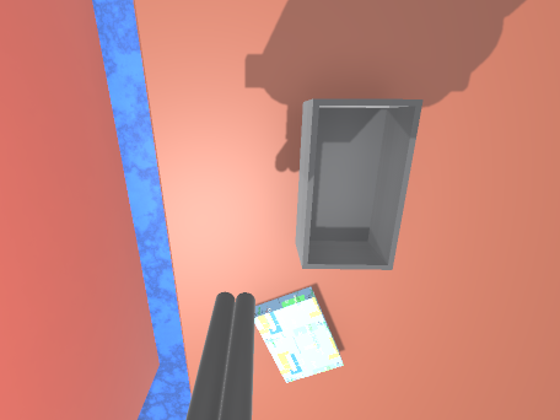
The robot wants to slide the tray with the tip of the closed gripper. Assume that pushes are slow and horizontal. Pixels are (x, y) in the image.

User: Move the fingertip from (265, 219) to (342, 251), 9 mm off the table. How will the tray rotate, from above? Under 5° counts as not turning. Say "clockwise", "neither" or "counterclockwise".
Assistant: counterclockwise
